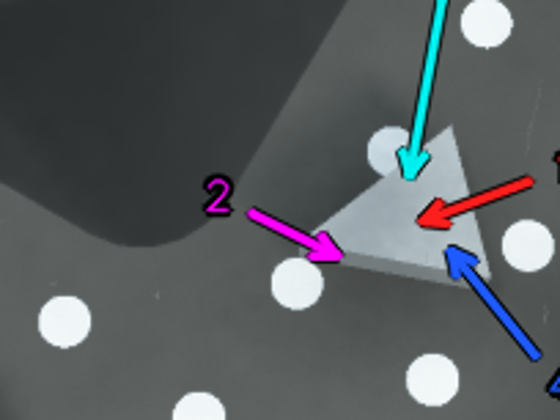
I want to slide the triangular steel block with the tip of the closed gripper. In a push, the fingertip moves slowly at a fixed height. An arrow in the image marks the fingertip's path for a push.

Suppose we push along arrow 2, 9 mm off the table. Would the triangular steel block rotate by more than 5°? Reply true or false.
true

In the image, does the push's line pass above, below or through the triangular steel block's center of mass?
Below it

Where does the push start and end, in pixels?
From [252, 213] to [336, 255]
